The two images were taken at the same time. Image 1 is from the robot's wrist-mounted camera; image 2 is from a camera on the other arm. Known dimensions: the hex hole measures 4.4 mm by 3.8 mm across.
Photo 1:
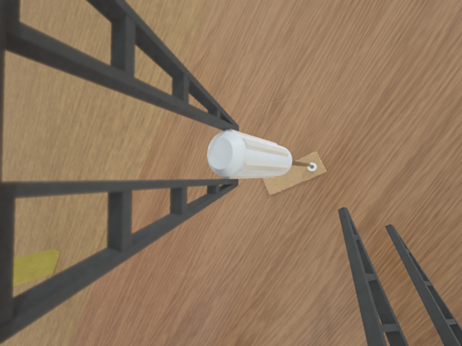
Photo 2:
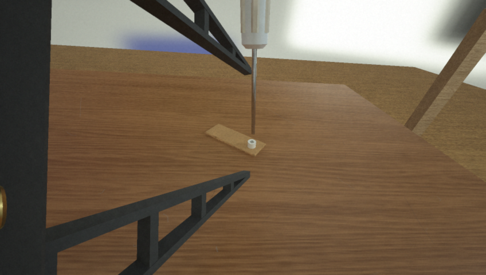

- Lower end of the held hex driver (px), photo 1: (309, 165)
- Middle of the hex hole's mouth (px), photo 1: (311, 166)
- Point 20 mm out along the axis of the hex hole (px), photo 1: (308, 165)
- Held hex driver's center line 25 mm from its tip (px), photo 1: (301, 164)
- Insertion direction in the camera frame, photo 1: [0.48, 0.02, 0.88]
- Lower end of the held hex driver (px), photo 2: (253, 133)
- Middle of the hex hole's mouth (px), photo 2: (251, 141)
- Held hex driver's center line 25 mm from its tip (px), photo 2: (253, 108)
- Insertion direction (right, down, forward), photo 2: [-0.06, 0.81, 0.58]
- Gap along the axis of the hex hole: 0.82 cm
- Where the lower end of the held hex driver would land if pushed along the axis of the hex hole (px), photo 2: (252, 140)
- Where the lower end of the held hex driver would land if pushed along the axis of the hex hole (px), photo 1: (310, 165)

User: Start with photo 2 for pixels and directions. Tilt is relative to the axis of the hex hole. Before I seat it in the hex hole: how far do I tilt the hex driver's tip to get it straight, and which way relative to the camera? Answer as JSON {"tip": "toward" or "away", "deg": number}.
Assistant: {"tip": "away", "deg": 5}

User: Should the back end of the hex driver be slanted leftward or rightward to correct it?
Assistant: It should be slanted rightward.

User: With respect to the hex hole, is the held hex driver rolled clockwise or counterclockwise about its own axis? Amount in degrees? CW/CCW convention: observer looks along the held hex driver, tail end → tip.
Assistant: Can't tell exactly from this view: probably between 53° clockwise and 5° counterclockwise. A closer look or another angle would help.

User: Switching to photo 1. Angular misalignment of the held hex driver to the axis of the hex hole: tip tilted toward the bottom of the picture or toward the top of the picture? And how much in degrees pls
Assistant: 1° up

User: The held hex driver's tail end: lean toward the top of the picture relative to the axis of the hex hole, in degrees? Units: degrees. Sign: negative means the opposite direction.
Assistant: -1
